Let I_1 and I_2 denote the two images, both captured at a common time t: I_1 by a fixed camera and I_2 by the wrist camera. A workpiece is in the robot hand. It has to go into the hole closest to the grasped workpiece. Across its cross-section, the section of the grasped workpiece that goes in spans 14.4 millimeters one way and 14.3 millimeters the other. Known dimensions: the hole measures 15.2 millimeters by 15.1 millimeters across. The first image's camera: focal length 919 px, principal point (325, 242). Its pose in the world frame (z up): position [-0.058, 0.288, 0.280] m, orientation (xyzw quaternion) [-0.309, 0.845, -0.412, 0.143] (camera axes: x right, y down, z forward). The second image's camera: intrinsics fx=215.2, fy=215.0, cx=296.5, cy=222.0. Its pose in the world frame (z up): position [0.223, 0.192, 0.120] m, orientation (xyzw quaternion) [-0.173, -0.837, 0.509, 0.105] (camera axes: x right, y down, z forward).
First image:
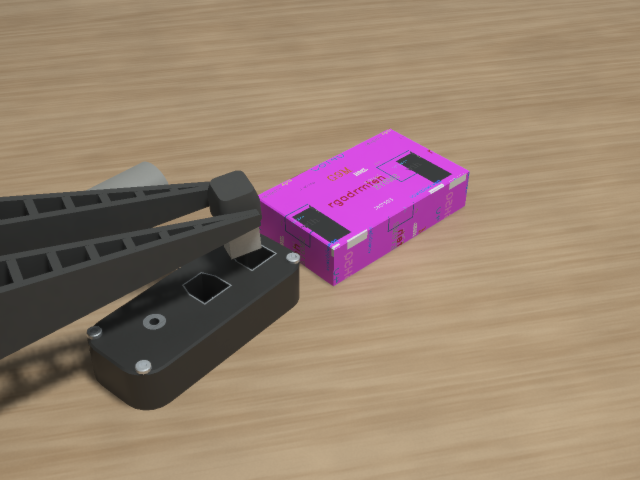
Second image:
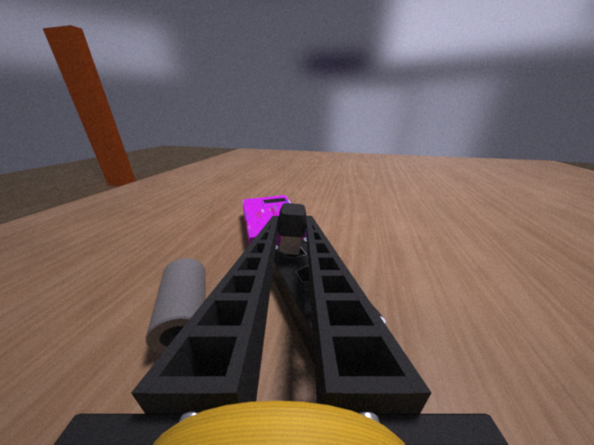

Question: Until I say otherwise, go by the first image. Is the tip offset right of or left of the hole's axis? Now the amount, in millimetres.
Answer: left, 4.6 mm
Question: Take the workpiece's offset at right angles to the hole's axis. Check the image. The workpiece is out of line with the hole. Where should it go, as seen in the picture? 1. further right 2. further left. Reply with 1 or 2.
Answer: 1
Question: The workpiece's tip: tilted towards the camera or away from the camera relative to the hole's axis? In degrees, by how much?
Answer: away, 7°
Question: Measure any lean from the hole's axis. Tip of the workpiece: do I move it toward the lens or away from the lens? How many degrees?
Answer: Toward the lens, 7°
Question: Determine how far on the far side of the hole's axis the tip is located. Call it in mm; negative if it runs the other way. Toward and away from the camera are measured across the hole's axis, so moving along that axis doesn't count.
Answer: 1.1
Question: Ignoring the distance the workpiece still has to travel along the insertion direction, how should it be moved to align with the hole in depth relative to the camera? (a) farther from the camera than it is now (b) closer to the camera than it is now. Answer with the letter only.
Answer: b
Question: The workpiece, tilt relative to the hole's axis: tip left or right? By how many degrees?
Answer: right, 4°
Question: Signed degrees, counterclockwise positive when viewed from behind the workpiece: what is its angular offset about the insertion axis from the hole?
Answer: -23
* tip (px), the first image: (240, 243)
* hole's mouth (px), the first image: (251, 254)
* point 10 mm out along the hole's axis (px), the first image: (250, 236)
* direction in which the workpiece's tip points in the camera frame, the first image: [0.04, 0.70, 0.72]
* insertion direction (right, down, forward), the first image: [-0.01, 0.79, 0.62]
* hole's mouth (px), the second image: (293, 251)
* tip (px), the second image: (289, 248)
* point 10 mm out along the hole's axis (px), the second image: (293, 240)
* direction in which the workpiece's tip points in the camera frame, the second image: [-0.09, 0.83, 0.55]
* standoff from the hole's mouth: 5.7 mm
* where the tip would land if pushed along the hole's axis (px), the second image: (289, 254)
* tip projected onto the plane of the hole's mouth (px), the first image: (240, 253)
